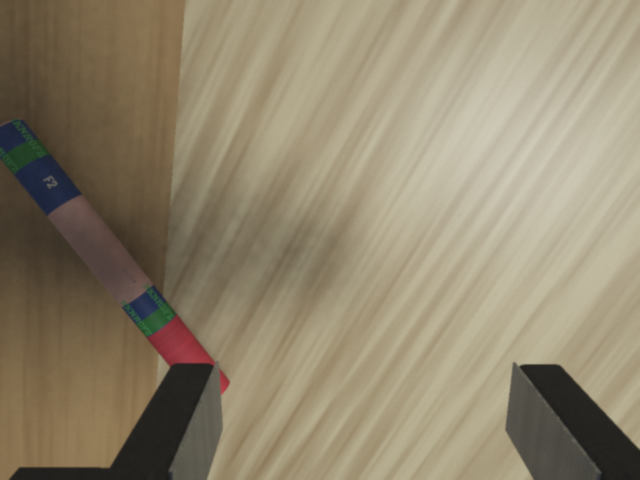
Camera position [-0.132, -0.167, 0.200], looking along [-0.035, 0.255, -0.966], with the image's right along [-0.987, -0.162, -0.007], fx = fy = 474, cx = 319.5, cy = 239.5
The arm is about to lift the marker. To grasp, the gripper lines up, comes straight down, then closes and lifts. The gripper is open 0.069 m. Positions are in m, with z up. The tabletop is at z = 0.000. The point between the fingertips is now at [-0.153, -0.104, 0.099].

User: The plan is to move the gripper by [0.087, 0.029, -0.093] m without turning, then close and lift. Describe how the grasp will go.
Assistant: It's held firmly, and lifts cleanly.

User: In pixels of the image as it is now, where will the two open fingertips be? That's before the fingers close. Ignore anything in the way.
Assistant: [61, 301] and [218, 301]

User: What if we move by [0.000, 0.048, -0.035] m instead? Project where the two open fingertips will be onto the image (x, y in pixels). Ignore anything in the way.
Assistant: [227, 458] and [432, 459]

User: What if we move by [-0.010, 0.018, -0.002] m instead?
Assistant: [254, 457] and [524, 458]

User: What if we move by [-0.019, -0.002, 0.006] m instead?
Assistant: [297, 415] and [600, 416]

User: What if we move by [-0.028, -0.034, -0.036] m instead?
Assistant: [353, 242] and [586, 242]

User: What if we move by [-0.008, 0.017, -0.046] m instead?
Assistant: [267, 365] and [468, 365]

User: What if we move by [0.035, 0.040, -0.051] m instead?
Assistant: [142, 396] and [331, 397]
